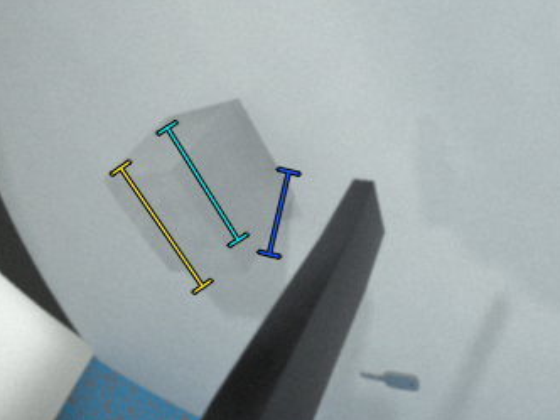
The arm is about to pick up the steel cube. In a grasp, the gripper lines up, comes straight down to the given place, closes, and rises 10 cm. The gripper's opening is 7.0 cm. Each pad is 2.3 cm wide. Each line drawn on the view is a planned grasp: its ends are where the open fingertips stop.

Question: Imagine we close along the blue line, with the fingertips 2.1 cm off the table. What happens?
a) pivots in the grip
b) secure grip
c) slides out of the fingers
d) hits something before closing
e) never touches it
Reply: c
